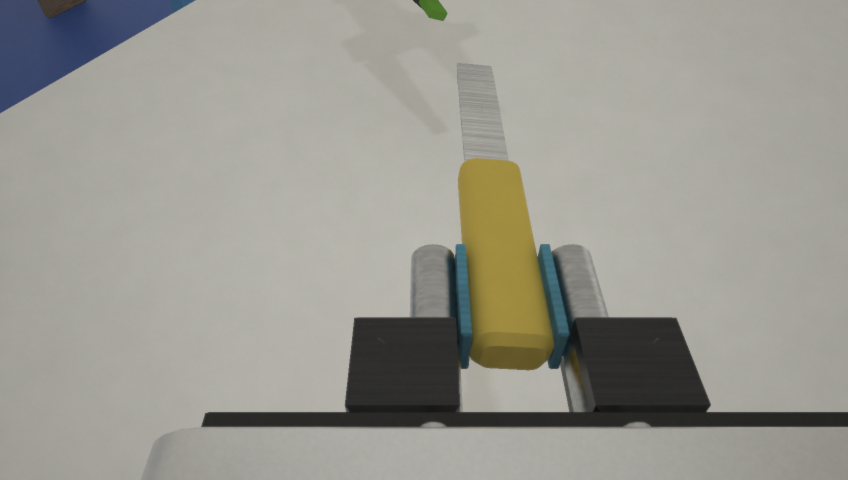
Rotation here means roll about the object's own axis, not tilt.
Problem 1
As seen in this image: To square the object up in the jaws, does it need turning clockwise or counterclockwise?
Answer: counterclockwise

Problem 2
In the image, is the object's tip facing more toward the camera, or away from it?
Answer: away
